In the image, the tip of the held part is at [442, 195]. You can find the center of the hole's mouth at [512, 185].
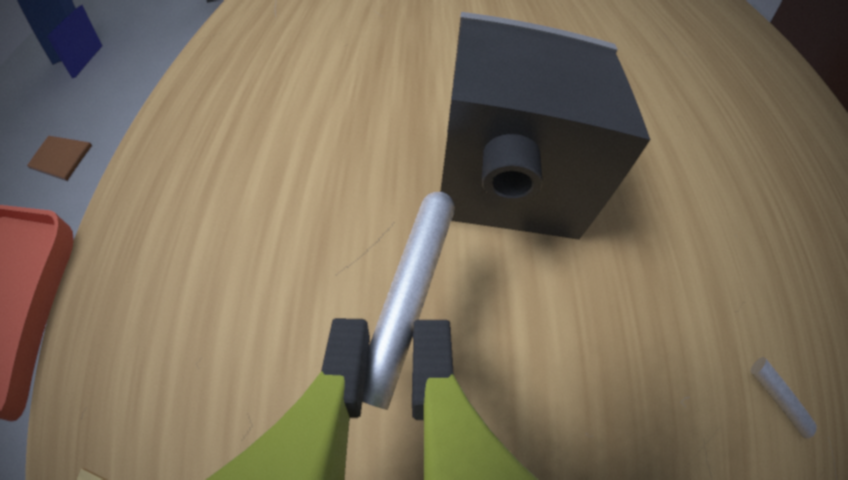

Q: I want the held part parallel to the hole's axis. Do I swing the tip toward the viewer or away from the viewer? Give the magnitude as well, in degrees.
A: away, 4 degrees

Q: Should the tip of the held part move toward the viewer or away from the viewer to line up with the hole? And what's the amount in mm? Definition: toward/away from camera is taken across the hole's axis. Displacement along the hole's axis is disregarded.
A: toward, 2.9 mm

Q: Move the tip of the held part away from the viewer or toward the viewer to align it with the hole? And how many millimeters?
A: toward, 2.9 mm

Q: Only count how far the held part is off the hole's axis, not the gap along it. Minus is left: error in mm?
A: -18.0 mm
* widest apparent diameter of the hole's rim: 40 px
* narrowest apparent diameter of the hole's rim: 25 px
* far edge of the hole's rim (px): [509, 197]
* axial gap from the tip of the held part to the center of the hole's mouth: 2.8 mm
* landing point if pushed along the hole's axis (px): [443, 186]
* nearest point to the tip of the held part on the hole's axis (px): [512, 193]
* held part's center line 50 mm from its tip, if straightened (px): [414, 391]
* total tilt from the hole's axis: 11 degrees
